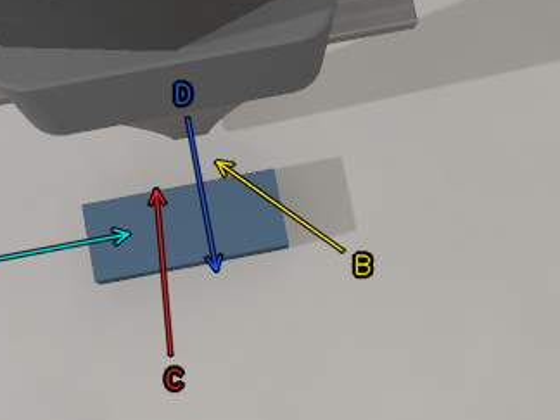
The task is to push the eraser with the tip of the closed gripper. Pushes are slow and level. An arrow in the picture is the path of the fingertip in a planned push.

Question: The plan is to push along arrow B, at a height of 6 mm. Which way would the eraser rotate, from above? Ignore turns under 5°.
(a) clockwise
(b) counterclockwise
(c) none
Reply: b

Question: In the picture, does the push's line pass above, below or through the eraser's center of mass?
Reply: Above it

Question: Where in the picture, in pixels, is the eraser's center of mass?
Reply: (186, 227)

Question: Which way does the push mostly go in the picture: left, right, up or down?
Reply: left

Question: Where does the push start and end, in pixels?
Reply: From (342, 250) to (217, 162)
